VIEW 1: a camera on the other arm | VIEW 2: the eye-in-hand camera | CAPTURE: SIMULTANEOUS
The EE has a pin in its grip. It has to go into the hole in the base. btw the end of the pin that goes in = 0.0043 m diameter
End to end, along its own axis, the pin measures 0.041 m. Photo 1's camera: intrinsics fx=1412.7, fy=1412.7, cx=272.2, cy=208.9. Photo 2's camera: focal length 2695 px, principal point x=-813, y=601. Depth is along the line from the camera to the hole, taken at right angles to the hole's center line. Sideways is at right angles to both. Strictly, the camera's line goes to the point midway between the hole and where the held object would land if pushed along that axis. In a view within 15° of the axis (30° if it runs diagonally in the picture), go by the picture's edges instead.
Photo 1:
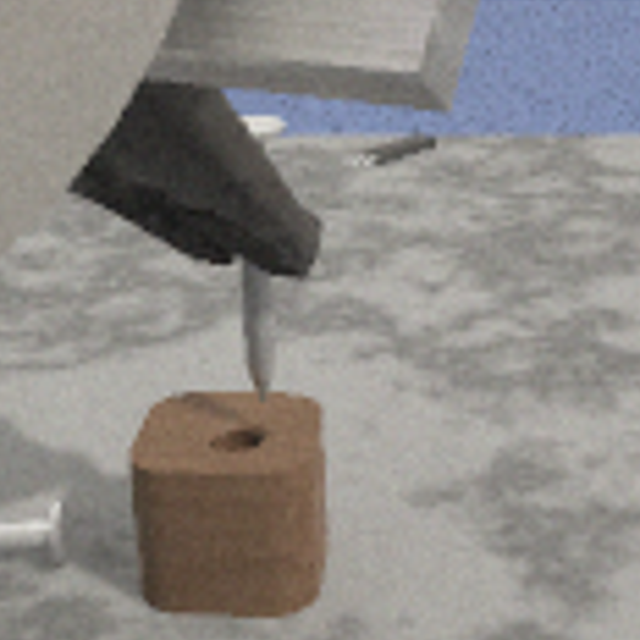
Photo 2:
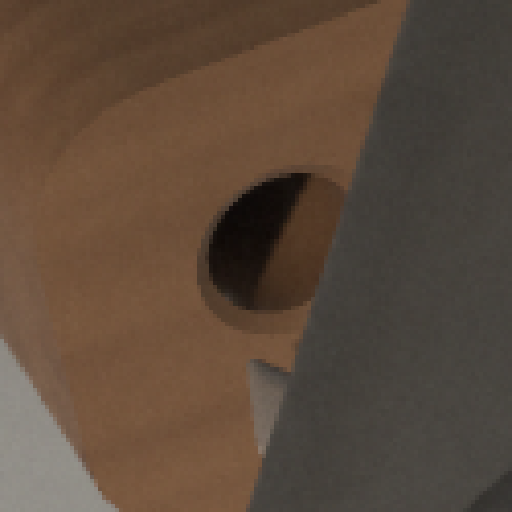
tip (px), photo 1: x=263, y=402
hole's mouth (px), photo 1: x=235, y=436
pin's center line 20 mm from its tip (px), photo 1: x=256, y=270
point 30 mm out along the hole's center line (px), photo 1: x=222, y=233
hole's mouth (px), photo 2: x=290, y=251
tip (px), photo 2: x=253, y=364
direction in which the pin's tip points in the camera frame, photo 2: [-0.02, -0.52, 0.85]
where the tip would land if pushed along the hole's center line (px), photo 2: x=223, y=327
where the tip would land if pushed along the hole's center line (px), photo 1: x=264, y=427
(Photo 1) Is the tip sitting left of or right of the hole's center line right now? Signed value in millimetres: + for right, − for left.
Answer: +4
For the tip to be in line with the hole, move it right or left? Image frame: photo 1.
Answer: left
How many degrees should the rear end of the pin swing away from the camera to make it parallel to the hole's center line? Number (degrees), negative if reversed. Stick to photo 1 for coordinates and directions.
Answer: +1
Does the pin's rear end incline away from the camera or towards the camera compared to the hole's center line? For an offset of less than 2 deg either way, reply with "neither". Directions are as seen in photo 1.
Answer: neither
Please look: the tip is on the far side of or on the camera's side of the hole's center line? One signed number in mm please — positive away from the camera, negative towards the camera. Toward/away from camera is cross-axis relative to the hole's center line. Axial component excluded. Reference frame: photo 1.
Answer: +2
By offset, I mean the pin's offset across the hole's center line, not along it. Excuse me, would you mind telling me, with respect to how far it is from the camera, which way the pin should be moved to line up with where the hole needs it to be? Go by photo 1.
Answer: Nearer the camera
